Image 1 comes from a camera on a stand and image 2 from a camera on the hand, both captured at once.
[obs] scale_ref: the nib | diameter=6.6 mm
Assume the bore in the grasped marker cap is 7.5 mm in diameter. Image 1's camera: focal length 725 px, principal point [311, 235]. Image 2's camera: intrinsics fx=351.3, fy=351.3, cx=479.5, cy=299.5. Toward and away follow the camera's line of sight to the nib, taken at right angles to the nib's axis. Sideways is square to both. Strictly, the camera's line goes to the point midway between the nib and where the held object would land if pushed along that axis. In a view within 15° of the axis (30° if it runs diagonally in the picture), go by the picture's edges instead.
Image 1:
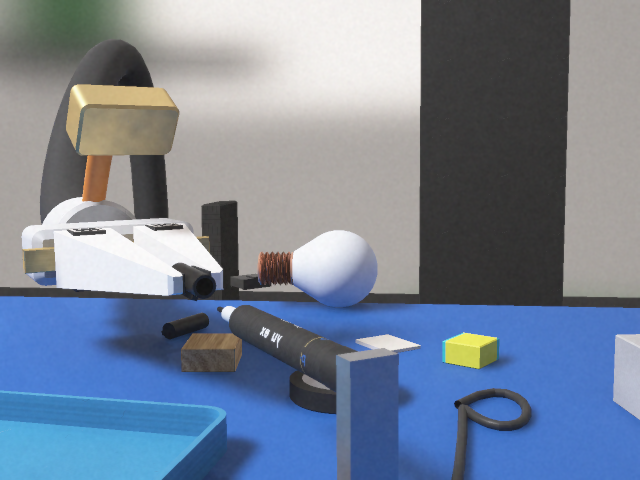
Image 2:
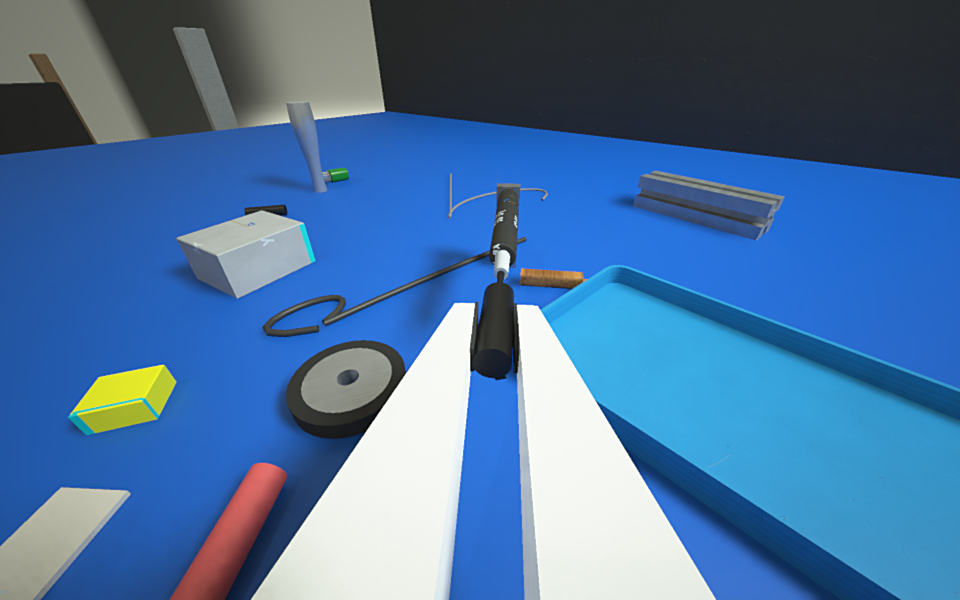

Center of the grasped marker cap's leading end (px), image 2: [499, 294]
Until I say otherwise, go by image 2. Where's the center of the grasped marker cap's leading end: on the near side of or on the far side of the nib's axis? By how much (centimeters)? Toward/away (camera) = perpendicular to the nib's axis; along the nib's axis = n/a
0.66 cm to the near side
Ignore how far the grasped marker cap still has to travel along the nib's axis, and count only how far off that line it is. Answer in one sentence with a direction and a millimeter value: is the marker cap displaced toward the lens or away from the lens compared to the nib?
It is displaced 6.6 mm toward the lens.
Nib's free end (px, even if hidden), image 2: [499, 286]
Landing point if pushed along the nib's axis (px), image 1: [217, 292]
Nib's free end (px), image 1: [219, 308]
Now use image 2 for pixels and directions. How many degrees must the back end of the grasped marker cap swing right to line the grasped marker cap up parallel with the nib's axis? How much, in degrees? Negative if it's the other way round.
0.3
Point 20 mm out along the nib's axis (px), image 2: [496, 317]
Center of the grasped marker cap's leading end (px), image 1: [204, 286]
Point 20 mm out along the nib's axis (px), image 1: [202, 300]
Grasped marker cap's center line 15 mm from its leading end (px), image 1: [193, 280]
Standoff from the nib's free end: 1.55 cm
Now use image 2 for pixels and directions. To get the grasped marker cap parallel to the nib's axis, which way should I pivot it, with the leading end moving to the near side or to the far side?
Near side
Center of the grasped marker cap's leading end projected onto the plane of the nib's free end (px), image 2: [501, 272]
